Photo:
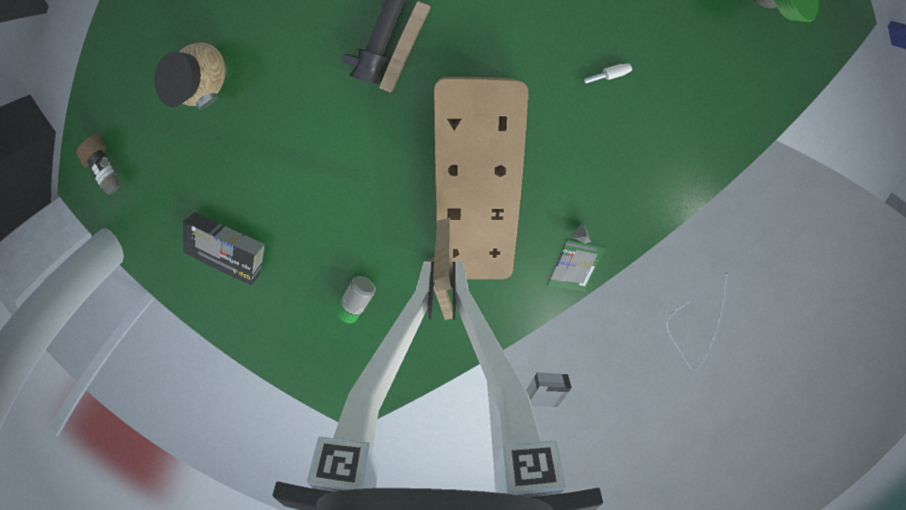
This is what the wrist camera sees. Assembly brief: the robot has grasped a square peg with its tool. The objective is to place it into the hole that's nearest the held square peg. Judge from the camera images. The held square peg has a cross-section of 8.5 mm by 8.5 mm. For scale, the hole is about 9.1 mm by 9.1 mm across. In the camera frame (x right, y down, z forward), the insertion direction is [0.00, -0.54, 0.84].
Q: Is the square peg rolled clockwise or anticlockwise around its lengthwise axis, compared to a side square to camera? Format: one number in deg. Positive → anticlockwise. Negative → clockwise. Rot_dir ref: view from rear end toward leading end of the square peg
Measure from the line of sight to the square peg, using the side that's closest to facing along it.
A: +17
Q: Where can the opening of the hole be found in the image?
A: [454, 214]
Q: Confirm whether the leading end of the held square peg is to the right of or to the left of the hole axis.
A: Left
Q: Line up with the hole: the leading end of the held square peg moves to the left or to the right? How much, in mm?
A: 5.8 mm right
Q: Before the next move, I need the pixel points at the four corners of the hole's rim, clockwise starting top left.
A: [447, 208], [460, 208], [460, 220], [447, 220]
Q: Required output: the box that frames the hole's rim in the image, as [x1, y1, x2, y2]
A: [447, 208, 460, 220]
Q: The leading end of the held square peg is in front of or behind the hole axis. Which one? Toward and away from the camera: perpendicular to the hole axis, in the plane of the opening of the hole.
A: Behind
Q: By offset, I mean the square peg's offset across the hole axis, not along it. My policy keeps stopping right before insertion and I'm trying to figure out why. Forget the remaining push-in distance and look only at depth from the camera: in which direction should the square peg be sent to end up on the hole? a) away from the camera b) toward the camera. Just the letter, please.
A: b
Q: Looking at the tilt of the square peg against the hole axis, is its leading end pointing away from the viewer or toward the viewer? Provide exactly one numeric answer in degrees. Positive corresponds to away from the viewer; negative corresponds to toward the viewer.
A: -1
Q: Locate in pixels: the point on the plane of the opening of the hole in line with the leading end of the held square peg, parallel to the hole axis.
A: [445, 218]
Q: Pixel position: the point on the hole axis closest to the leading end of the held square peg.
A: [454, 219]
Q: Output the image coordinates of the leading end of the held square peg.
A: [445, 224]
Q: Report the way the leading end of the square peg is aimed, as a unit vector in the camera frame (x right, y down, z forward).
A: [0.00, -0.56, 0.83]
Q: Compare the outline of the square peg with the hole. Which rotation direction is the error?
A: Counterclockwise
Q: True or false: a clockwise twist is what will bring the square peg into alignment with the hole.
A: True
